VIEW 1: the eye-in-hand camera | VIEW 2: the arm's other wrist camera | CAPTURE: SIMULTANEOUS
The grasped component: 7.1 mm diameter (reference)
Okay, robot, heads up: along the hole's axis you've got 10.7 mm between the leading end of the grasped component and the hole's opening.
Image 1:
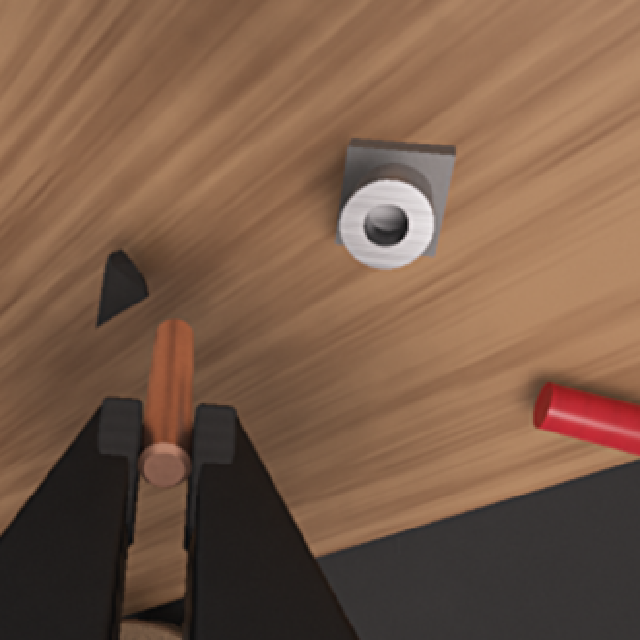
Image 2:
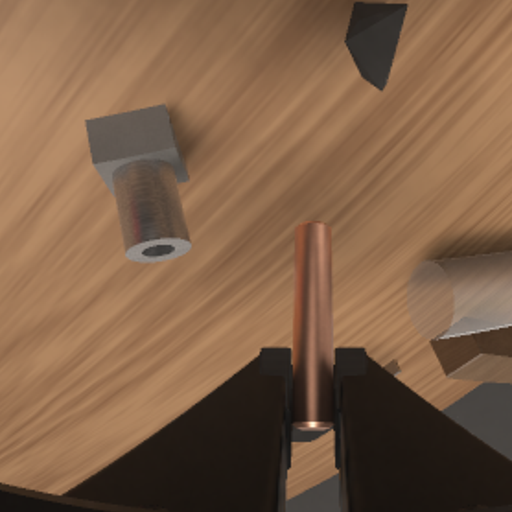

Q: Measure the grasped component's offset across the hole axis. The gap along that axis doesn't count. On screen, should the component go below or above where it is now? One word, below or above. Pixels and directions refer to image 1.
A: above
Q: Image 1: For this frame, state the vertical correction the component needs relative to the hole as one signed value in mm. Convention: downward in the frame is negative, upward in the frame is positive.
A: +21 mm
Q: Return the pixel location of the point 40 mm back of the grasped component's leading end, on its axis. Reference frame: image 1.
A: [164, 466]
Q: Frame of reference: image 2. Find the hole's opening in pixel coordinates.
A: [158, 250]
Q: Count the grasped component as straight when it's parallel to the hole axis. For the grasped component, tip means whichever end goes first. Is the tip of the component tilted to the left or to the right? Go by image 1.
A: The tip is tilted to the left.
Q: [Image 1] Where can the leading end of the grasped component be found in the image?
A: [174, 334]
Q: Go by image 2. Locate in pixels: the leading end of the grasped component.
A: [313, 225]
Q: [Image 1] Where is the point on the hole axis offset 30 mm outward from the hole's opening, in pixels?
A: [373, 275]
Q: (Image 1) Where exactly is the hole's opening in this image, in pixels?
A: [386, 225]
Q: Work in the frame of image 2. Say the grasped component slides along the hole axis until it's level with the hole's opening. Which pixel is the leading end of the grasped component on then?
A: [297, 179]
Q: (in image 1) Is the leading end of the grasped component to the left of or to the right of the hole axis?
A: Left
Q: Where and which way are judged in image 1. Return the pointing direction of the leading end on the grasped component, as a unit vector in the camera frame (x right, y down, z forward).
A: [0.05, -0.43, 0.90]
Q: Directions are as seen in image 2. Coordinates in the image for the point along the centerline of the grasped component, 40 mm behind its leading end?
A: [313, 425]
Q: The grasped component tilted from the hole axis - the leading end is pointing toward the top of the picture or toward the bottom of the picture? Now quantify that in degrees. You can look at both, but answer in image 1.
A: Up, 3 degrees
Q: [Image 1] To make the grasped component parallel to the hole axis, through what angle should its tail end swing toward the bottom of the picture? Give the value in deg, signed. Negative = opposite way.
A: -3
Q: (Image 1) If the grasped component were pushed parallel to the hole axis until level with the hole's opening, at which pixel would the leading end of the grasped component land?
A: [192, 315]
